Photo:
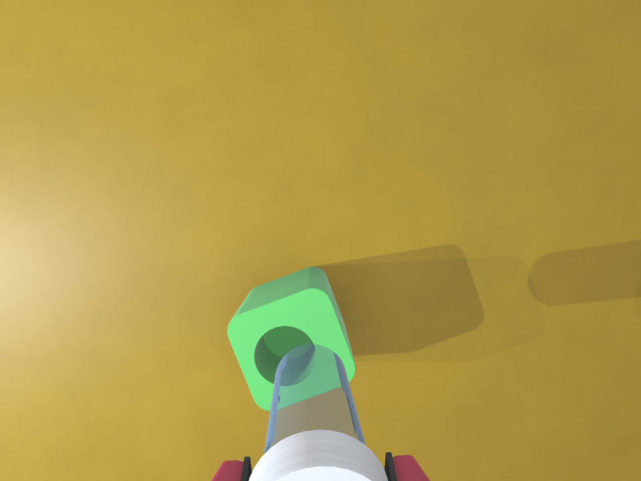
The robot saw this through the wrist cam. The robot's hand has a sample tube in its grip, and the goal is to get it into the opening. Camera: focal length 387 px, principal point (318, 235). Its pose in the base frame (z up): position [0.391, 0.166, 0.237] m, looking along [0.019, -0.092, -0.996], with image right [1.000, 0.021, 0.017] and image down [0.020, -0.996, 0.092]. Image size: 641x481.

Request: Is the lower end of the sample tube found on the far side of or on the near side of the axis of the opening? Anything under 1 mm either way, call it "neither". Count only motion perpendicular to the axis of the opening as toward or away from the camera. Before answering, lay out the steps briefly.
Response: Tip at (310, 377), opening at (285, 356)
Gap along the axis ≈ 35.9 mm
Pushed straight in, it lands at (311, 343)
Its miss has a component of 15.5 px to the near side
Scale that way ≈ 2.04 px/mm
Offset = 15.5 / 2.04 = 7.6 mm
Answer: Near side

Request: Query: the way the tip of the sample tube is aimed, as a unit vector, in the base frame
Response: [-0.03, -0.01, -1.00]

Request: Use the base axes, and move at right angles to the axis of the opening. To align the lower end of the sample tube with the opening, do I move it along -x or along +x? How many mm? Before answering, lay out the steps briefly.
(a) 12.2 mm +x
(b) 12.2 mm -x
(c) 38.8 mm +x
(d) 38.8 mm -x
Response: Move right ≈ -11.7 mm, along [1.00, -0.07, 0.00]
Move to the far side ≈ 7.6 mm, along [-0.07, -1.00, 0.00]
x: -11.7 × 1.0 + 7.6 × -0.07 = -12.2 mm
Answer: b

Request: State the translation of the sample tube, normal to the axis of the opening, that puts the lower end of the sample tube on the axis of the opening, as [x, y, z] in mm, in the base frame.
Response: [-12.2, -6.7, 0.0]

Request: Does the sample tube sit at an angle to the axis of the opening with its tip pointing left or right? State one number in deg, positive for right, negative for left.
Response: -2

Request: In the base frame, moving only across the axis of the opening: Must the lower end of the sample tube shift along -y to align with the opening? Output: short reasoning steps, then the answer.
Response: Move right ≈ -11.7 mm, along [1.00, -0.07, 0.00]
Move to the far side ≈ 7.6 mm, along [-0.07, -1.00, 0.00]
y: -11.7 × -0.07 + 7.6 × -1.0 = -6.8 mm
Answer: Yes

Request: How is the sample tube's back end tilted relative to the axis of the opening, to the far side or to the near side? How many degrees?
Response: Near side, 1 deg
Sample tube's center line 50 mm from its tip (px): (316, 465)
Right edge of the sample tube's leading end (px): (342, 379)
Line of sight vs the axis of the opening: 23 deg
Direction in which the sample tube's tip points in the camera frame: [-0.05, -0.08, 1.00]
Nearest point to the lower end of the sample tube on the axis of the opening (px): (278, 394)
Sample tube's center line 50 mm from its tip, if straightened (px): (310, 467)
